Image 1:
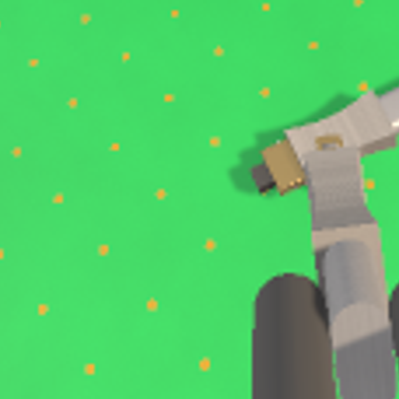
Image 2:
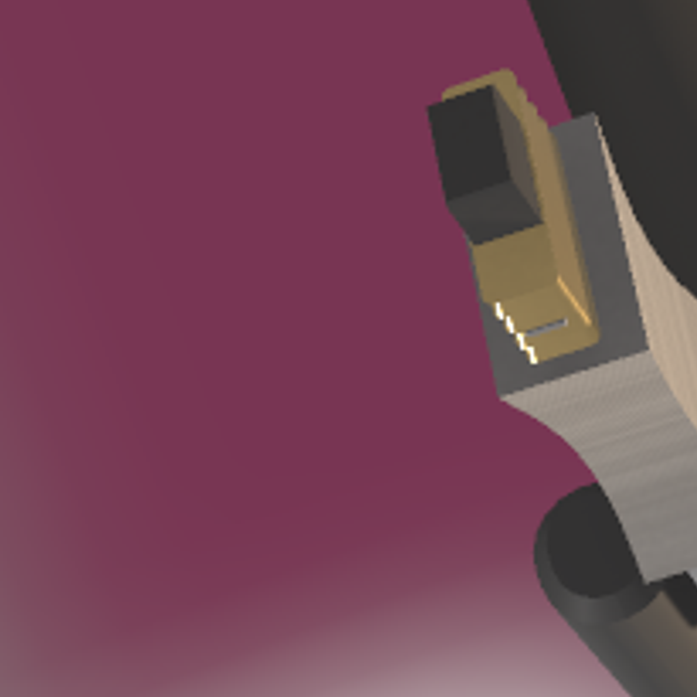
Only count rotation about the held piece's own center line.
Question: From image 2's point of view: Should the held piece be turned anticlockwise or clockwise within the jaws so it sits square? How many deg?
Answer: Anticlockwise, 7 degrees
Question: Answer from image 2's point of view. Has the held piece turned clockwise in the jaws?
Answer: Yes
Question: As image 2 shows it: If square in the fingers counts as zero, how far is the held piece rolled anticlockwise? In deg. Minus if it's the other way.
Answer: -7
